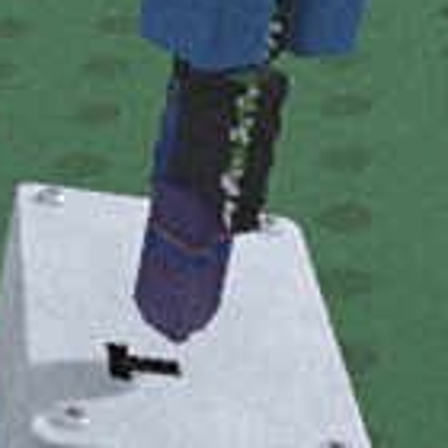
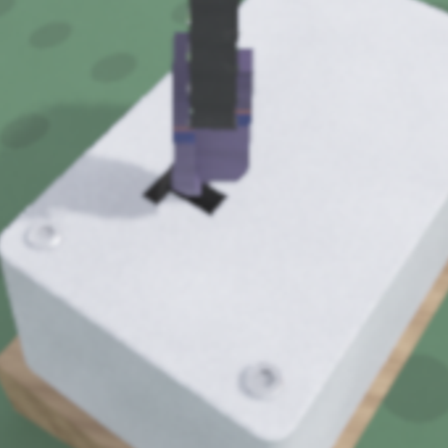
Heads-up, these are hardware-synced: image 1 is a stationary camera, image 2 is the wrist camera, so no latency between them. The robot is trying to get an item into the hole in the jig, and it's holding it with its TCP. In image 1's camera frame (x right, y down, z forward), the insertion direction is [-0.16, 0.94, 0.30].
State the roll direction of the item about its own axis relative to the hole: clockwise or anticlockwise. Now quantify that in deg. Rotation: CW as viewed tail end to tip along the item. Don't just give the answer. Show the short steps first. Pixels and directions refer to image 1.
Across its tip, its midline runs from [162, 318] to [194, 340]
Matched to the hole, that would run from [176, 318] to [180, 341]
So it's rolled about 35° anticlockwise
=> 35° anticlockwise

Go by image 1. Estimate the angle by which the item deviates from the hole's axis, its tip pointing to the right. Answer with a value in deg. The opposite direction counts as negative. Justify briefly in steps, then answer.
Tip at [178, 329]
30 mm back along its center line: [219, 125]
If it were straight, that would be at [220, 127]
The difference has a component of 1.4 px to the left
At about 7.65 px/mm, that's 1.4 / 7.65 = 0.2 mm
Its tail end leans asin(0.2 / 30) = 0° that way
=> 0
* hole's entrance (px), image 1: [144, 364]
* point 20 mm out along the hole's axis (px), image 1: [170, 232]
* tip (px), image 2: [211, 175]
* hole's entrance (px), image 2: [191, 189]
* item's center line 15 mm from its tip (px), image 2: [212, 96]
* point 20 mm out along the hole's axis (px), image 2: [189, 89]
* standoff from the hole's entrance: 6.0 mm
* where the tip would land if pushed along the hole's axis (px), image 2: [211, 202]
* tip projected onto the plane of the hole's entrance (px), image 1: [170, 368]
